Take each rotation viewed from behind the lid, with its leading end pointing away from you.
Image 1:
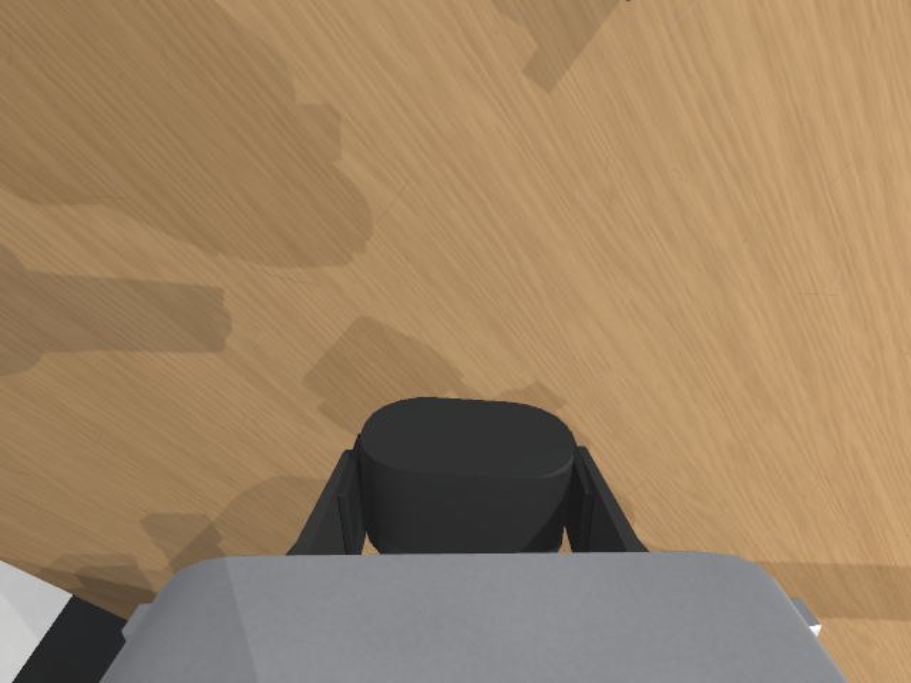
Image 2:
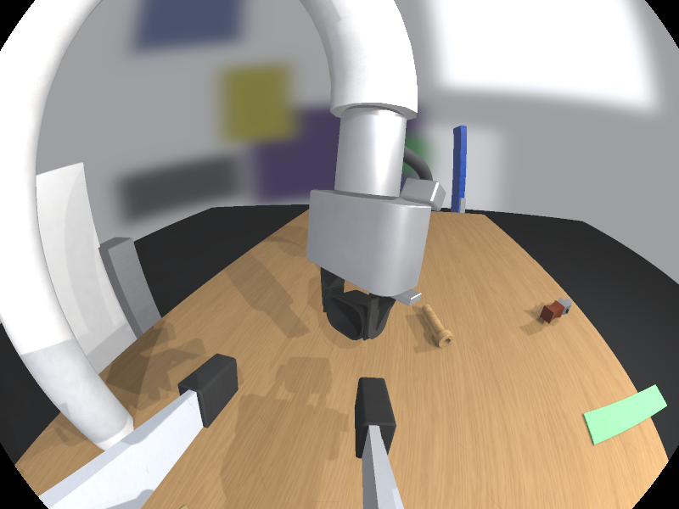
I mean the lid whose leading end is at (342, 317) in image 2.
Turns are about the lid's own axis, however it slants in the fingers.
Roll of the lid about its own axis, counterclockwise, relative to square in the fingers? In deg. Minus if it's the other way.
-5

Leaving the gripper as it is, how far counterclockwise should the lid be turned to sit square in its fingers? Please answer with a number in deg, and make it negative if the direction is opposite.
5
